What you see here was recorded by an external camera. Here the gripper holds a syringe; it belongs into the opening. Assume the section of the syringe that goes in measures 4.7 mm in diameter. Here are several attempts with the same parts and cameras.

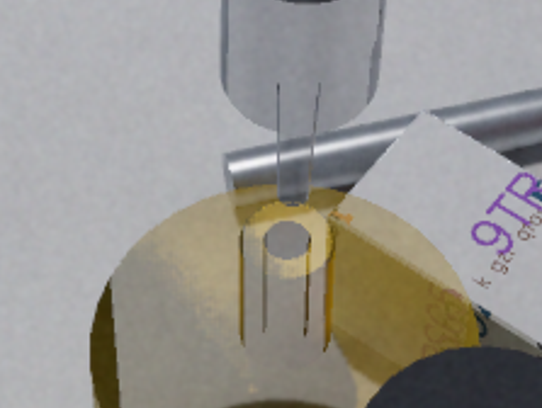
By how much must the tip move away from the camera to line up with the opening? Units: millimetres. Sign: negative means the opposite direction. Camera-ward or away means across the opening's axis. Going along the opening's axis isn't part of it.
5.1
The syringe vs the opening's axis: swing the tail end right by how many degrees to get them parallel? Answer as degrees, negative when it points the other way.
-1
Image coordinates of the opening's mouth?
(287, 240)
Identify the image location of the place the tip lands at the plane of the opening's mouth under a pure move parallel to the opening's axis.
(291, 275)

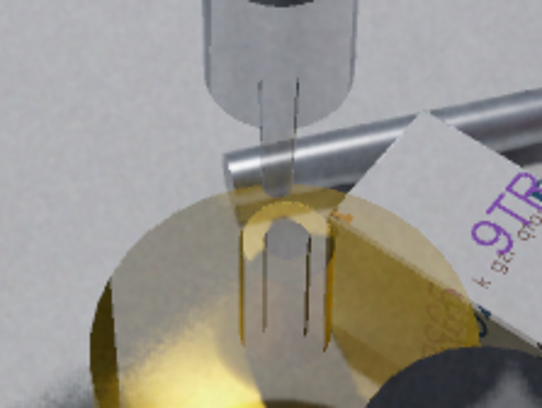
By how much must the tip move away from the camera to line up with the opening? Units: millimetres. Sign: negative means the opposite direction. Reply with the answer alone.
-4.0
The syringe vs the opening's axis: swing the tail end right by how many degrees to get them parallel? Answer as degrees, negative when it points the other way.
0
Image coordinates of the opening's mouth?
(287, 240)
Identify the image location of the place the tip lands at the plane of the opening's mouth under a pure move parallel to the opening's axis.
(276, 213)

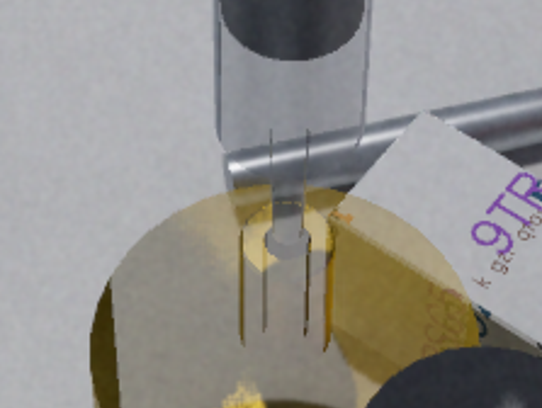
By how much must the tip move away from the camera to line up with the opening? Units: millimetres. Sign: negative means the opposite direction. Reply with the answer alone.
0.0
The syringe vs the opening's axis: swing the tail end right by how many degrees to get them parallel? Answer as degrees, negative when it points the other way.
0
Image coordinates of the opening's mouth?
(287, 240)
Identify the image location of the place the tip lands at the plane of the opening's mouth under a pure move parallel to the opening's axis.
(287, 240)

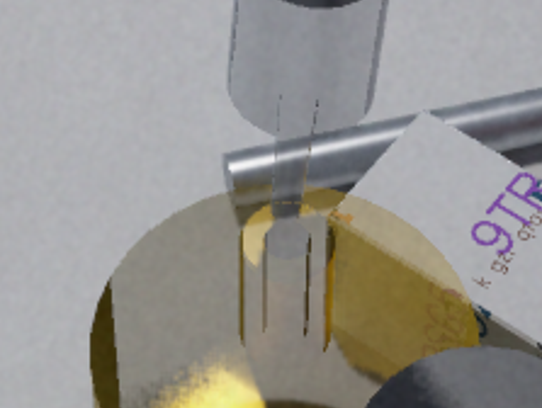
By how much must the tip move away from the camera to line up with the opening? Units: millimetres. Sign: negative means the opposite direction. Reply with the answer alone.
-3.2
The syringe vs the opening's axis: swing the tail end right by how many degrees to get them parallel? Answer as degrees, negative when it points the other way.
-4
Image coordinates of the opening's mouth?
(287, 240)
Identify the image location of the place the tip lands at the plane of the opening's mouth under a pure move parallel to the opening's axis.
(285, 218)

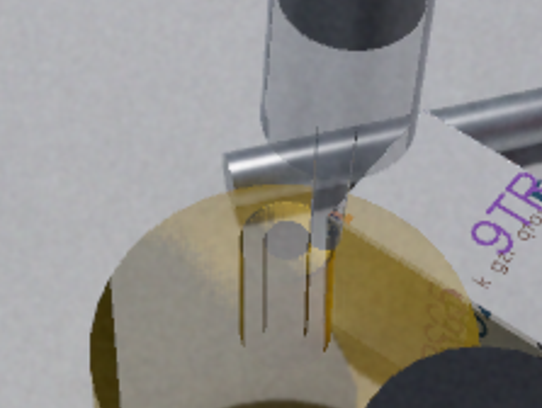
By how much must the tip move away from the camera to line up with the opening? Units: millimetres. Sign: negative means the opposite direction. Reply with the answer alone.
6.9
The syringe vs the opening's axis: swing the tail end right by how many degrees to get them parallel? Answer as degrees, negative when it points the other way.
-2
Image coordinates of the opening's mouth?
(287, 240)
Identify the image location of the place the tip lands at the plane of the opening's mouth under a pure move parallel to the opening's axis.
(323, 288)

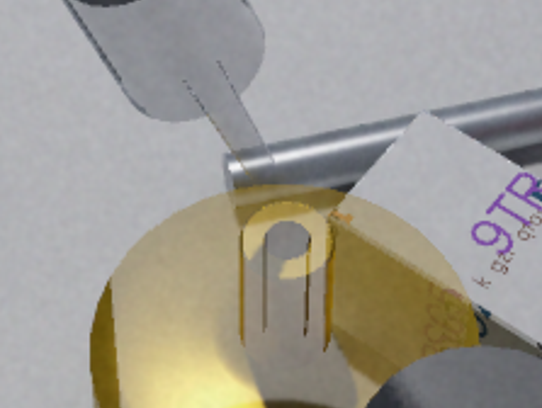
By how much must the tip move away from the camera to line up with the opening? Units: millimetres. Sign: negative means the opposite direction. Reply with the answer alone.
-2.8
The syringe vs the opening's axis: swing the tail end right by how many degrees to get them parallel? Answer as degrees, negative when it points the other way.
19
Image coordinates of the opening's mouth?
(287, 240)
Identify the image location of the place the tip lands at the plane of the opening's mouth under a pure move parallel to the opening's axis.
(259, 221)

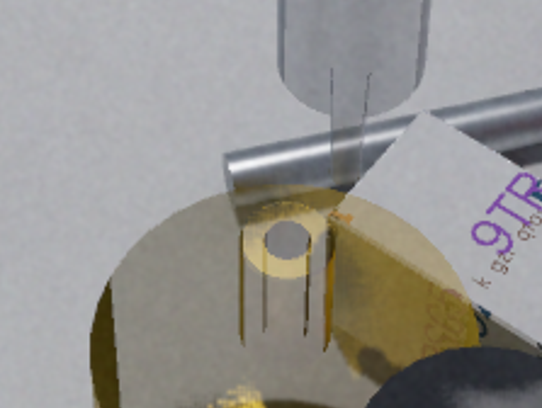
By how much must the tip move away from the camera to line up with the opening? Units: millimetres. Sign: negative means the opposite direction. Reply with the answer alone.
-7.4
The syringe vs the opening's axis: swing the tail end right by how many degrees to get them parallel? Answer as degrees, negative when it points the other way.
0
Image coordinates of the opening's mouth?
(287, 240)
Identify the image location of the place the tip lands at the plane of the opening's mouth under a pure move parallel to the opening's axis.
(343, 193)
